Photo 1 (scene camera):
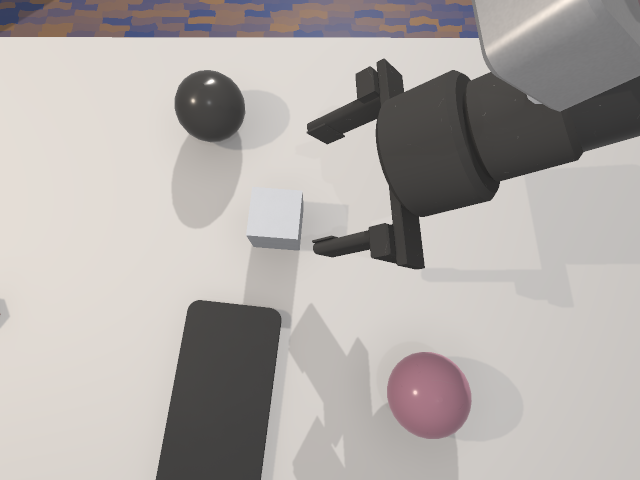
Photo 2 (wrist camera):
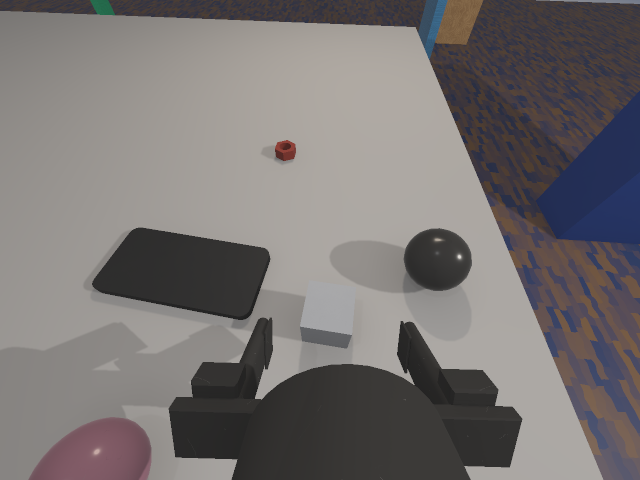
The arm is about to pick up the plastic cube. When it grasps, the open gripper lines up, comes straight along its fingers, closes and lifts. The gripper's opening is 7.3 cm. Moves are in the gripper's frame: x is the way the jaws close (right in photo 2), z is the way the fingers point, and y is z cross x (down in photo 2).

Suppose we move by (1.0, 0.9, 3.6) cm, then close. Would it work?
No

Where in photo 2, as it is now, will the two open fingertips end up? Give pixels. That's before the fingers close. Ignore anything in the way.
(296, 316) and (397, 319)
